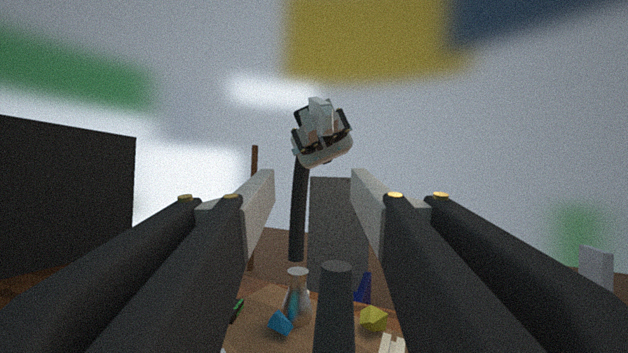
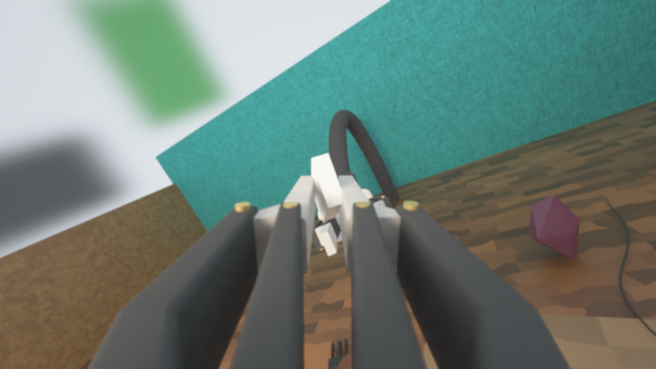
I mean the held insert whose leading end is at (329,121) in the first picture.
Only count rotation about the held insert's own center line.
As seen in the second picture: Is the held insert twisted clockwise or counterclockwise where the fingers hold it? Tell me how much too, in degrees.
counterclockwise, 18°

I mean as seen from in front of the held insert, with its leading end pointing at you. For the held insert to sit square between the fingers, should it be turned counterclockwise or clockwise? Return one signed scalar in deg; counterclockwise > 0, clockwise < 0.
18
